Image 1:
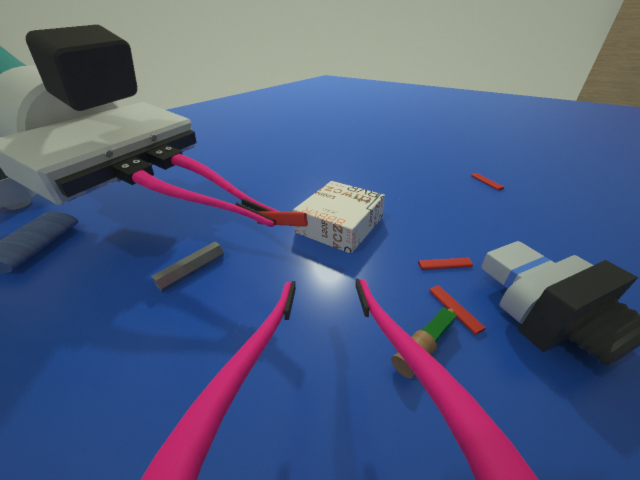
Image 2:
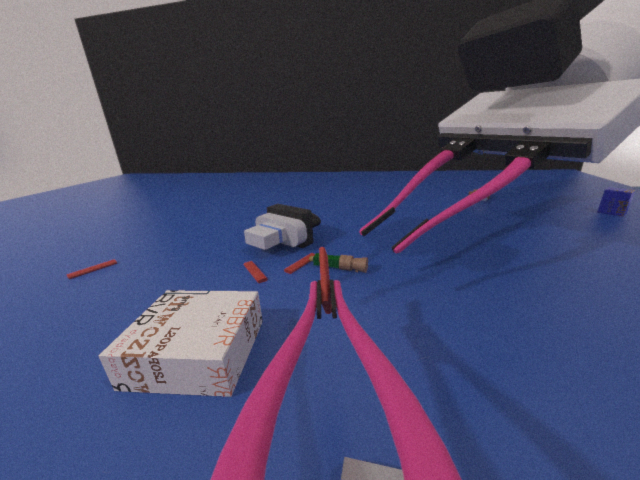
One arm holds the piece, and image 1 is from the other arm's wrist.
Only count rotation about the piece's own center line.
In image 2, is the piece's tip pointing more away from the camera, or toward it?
away
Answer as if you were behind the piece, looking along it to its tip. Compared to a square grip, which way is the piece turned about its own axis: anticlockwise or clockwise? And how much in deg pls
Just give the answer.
13° anticlockwise
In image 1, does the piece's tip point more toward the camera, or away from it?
toward
